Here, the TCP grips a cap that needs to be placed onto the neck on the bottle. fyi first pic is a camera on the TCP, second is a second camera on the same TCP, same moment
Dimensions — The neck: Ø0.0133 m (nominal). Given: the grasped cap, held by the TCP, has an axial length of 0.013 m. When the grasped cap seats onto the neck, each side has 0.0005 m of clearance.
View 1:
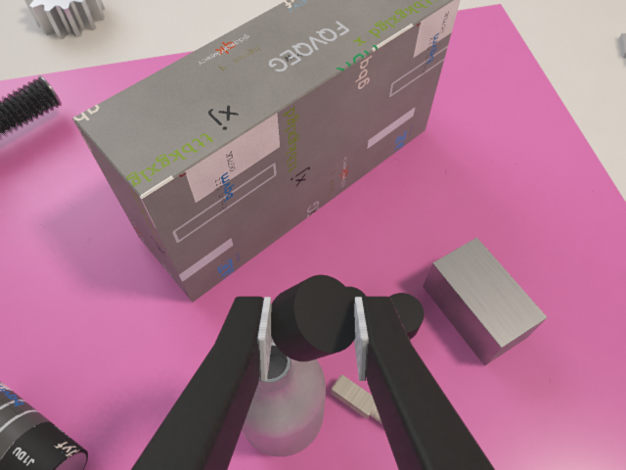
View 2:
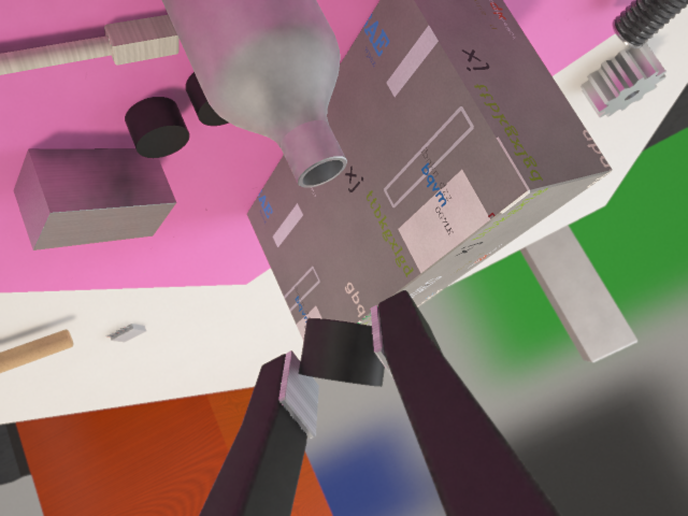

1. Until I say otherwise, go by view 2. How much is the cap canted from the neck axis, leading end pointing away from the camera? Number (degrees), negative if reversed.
-3
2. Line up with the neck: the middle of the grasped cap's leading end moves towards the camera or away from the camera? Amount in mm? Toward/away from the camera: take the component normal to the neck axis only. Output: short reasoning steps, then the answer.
View 2: leading end at (348, 324), neck at (323, 173)
View 1: leading end at (299, 324), neck at (270, 361)
Let g be the gap along the axis, d the offset away from view 2's camera, and s the offset to the right in view 2
s ≈ -10.2 mm
In view 2 it looks 33.4 mm out along the axis: 0.92 g + 0.39 d + 0.01 s = 33.4
In view 1 it looks 7.3 mm out along the axis: 0.3 g + 0.84 d + 0.44 s = 7.3
Solving: g = 35.9 mm, d = 1.2 mm
Answer: 1.2 mm towards
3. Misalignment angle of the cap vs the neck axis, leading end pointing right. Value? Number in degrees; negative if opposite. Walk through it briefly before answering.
Leading end at (348, 324)
10 mm back along its center line: (341, 368)
If it were straight, that would be at (367, 364)
The difference has a component of 24.6 px left
At about 4.42 px/mm, that's 24.6 / 4.42 = 5.6 mm
Its tail end leans asin(5.6 / 10) = 34° that way, so its leading end points right
Answer: 34
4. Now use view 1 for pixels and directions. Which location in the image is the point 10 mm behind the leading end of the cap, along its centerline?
(321, 315)
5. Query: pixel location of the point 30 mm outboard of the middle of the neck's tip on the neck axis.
(262, 328)
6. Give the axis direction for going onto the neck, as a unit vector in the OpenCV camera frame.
[0.00, 0.51, 0.86]
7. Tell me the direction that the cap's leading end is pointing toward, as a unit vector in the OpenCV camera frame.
[-0.55, 0.35, 0.76]
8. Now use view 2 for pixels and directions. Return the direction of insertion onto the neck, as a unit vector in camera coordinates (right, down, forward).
[-0.42, -0.87, 0.25]
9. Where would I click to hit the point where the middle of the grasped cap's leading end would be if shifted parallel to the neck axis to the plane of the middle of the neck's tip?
(286, 192)
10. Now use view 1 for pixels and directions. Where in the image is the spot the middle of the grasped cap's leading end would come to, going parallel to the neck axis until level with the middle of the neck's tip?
(302, 365)
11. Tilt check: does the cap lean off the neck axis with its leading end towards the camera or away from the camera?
Away
